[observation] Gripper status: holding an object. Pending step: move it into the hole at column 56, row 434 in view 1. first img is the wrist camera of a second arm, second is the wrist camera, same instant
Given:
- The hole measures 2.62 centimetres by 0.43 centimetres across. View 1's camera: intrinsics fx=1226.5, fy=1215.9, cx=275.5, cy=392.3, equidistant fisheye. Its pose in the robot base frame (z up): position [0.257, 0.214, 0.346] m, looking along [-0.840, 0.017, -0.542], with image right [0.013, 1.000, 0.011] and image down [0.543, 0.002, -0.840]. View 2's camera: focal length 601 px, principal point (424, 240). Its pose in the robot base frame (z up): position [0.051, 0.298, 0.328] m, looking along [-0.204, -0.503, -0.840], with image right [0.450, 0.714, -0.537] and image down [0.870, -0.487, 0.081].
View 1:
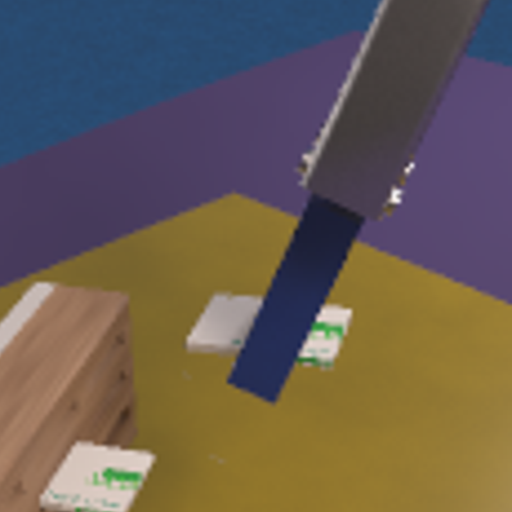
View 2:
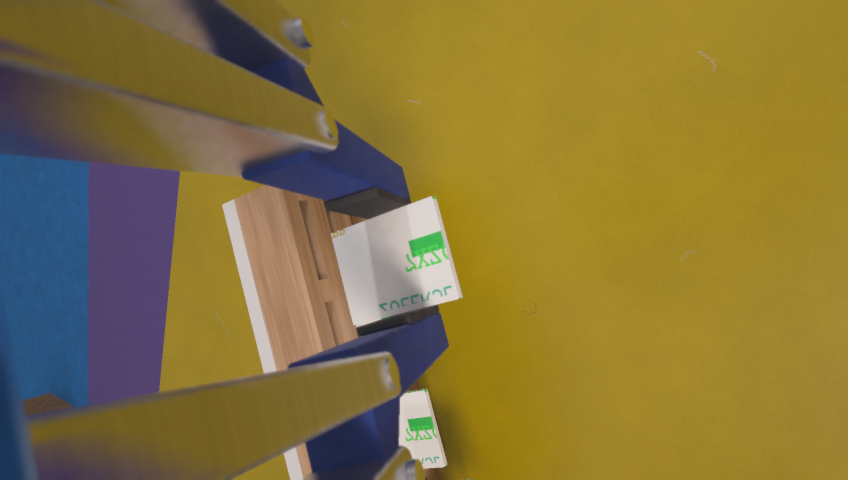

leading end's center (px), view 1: (201, 320)
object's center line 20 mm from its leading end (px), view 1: (288, 331)
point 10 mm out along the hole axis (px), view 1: (97, 440)
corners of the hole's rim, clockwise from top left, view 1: (76, 397), (77, 411), (36, 474), (34, 459)
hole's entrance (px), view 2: (339, 341)
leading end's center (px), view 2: (344, 278)
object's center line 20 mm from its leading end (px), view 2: (405, 259)
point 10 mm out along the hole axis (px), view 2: (363, 335)
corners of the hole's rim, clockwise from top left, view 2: (324, 302), (333, 300), (354, 380), (345, 383)
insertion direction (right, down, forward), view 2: [-0.80, 0.26, 0.54]
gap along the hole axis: 30.3 mm
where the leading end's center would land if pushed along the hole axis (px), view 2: (265, 303)
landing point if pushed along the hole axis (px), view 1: (75, 304)
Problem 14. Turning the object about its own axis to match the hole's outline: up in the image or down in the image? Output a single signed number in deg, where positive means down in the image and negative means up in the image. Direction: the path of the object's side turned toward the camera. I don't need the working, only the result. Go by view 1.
1.0
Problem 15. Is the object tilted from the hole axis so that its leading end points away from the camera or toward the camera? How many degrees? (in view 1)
0.0 deg
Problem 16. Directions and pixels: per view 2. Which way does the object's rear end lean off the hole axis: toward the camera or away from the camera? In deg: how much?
0.0 deg
